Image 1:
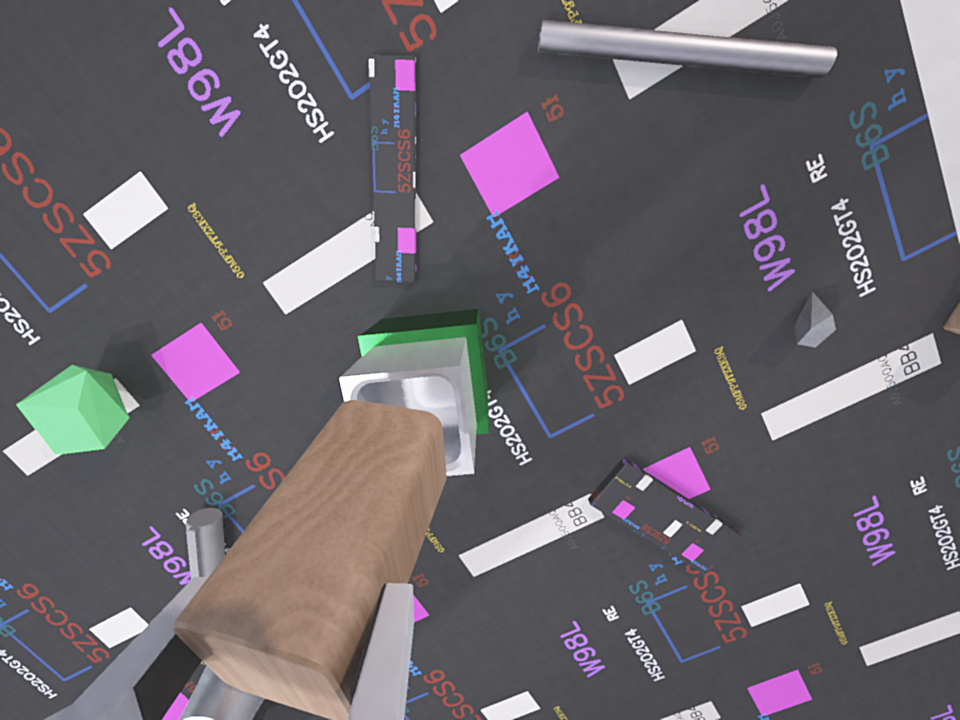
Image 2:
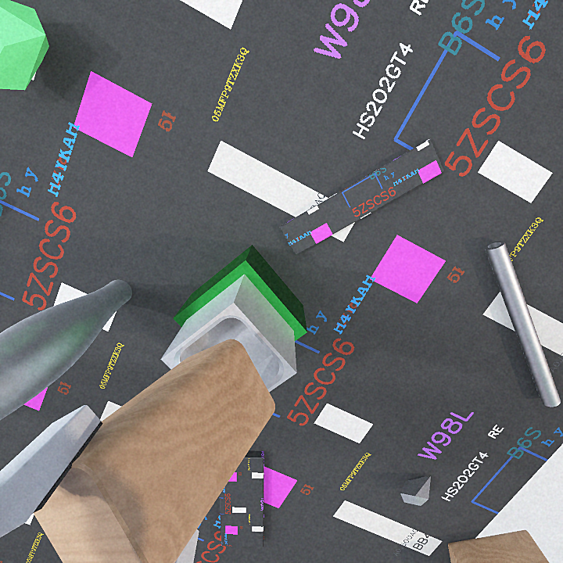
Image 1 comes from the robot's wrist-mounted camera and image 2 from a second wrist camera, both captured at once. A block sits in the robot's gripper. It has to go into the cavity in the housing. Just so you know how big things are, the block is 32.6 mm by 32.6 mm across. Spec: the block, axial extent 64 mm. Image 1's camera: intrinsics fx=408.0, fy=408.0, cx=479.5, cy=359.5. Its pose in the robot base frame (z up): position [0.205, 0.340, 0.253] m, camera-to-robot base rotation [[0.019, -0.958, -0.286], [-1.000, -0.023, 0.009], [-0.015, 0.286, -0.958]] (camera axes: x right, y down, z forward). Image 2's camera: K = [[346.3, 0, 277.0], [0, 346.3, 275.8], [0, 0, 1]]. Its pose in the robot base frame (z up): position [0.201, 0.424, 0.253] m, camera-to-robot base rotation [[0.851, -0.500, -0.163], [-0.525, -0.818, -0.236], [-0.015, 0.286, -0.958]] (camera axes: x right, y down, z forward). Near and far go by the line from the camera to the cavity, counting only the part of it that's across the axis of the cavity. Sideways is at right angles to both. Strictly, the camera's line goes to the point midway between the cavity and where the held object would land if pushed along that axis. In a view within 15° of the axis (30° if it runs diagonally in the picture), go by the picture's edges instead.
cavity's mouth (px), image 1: [409, 427]
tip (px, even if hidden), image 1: [396, 442]
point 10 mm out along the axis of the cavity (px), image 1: [403, 440]
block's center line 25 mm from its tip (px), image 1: [360, 509]
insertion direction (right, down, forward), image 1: [0.02, -0.29, 0.96]
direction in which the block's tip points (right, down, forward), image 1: [0.23, -0.56, 0.80]
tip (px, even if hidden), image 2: [227, 384]
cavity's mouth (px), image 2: [228, 366]
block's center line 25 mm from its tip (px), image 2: [188, 425]
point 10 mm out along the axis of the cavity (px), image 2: [225, 379]
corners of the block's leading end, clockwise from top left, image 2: [181, 361], [238, 336], [278, 410], [218, 427]
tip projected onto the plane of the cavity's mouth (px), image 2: [233, 361]
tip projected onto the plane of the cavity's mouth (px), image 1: [406, 419]
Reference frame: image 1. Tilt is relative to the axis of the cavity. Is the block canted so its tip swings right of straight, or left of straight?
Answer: Right
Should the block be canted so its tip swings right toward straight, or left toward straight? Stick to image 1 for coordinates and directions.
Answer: Left
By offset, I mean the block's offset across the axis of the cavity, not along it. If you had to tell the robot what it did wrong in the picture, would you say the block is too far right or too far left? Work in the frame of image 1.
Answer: I'd say it's too far left.
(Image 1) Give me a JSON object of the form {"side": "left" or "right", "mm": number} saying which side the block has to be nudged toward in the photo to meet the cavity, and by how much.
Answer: {"side": "right", "mm": 1.9}
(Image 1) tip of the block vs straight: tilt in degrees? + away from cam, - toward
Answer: -22°
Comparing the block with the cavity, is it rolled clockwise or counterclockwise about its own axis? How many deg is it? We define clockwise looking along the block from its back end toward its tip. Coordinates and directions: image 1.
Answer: 8 deg clockwise
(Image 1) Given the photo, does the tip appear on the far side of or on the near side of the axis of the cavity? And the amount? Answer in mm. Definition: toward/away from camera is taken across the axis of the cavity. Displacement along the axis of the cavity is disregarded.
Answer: 2.6 mm to the near side
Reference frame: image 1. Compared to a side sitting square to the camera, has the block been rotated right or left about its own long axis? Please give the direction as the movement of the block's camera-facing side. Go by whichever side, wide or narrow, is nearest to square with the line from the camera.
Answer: left
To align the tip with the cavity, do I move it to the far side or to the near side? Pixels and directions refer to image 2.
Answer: far side
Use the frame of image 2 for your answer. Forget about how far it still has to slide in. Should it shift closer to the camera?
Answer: No
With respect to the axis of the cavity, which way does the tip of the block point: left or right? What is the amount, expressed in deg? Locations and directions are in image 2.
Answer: 21 deg right
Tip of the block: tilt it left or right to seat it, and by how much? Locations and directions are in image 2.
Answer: Left by 21°
